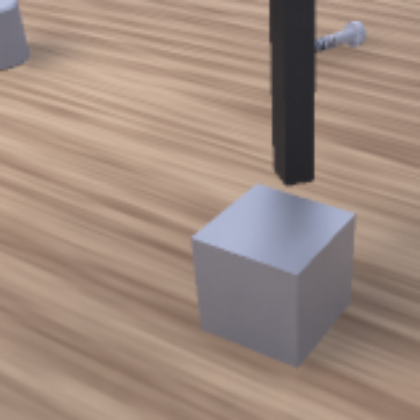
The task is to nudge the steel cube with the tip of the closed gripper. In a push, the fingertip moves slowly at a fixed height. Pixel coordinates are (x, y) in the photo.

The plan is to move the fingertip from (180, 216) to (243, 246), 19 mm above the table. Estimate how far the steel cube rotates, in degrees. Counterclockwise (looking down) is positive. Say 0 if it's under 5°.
0
